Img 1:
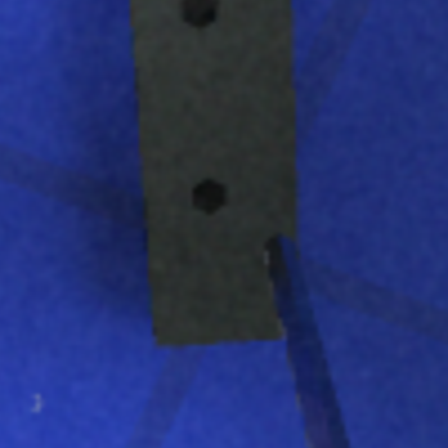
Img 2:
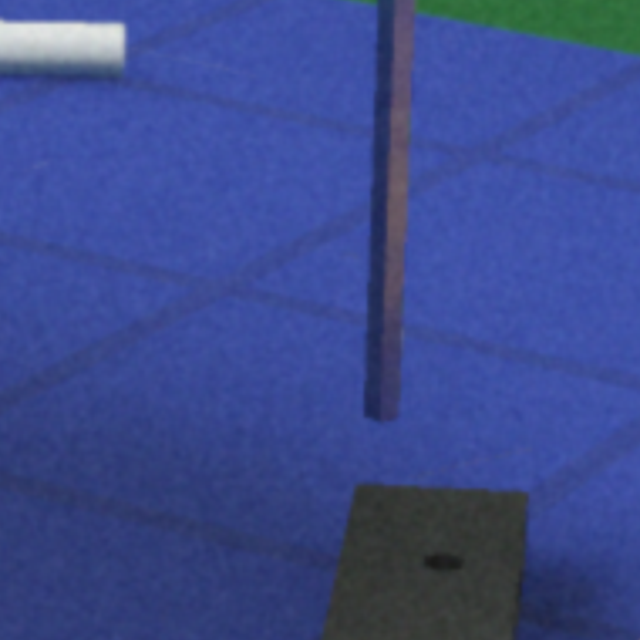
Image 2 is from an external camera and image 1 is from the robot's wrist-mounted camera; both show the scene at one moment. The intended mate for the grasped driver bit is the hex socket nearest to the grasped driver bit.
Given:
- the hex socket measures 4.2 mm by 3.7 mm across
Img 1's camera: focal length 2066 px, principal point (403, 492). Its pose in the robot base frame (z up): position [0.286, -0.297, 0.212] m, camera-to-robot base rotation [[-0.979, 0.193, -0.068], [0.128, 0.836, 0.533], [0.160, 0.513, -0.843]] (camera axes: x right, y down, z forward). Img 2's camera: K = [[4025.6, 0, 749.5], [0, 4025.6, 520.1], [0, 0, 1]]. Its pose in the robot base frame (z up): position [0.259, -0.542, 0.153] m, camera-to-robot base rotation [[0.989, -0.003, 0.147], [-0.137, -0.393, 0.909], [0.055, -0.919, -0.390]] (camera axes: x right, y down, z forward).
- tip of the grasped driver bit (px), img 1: (278, 249)
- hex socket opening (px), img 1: (209, 196)
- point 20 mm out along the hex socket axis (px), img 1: (225, 276)
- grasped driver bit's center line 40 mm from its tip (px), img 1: (320, 414)
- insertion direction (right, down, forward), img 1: [-0.16, -0.51, 0.84]
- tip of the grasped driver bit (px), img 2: (381, 415)
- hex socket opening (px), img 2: (443, 562)
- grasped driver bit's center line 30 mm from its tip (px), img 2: (393, 100)
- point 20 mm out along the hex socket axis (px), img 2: (449, 355)
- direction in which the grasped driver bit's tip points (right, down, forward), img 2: [-0.07, 0.89, 0.45]
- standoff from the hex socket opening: 14 mm
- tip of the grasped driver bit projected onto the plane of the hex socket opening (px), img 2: (378, 557)
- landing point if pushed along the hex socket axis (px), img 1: (264, 195)

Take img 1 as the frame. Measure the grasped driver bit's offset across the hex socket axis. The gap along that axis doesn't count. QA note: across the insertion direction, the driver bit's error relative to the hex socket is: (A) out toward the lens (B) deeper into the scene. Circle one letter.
B

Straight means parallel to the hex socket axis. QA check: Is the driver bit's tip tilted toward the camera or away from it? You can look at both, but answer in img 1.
The tip is tilted 4.2° away from the camera.

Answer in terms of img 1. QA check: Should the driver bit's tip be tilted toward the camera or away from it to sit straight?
The tip should be tilted 4.2° toward the camera.

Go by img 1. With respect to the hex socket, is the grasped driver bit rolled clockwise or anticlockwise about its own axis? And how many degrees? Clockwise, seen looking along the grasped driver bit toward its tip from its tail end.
Hard to tell from this view: somewhere between 23.0° clockwise and 11.0° anticlockwise. A closer look or another angle would help.

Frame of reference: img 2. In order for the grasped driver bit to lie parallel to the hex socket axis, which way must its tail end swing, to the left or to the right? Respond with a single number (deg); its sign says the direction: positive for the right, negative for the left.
-0.9
